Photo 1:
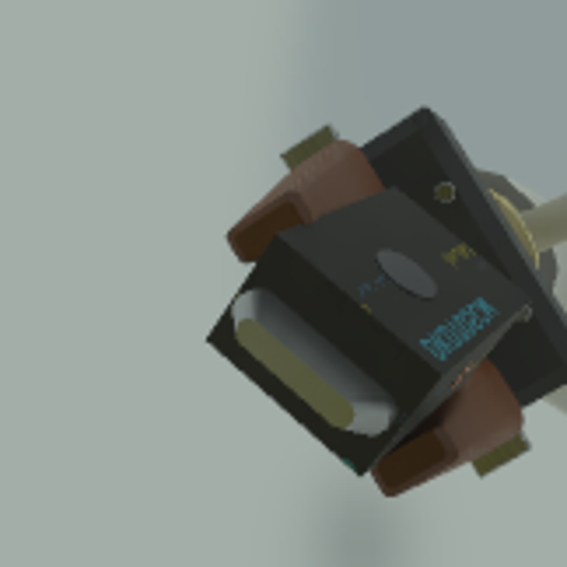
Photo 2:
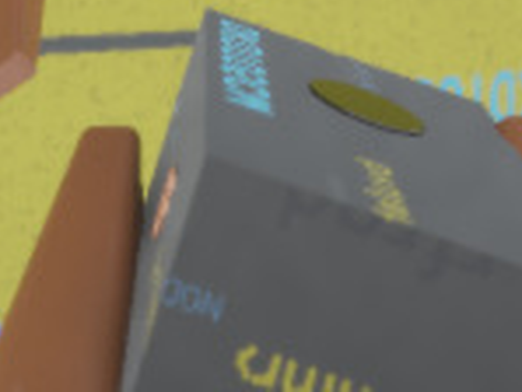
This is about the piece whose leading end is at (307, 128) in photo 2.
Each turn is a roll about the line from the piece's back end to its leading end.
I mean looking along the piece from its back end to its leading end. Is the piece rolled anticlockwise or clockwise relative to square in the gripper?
Clockwise

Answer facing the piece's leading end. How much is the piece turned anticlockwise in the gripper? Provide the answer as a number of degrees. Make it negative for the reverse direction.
20

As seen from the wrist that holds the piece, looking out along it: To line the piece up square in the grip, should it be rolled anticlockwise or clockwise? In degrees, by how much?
Anticlockwise, 20°

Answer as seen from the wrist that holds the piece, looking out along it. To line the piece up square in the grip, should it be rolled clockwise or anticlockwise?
Anticlockwise
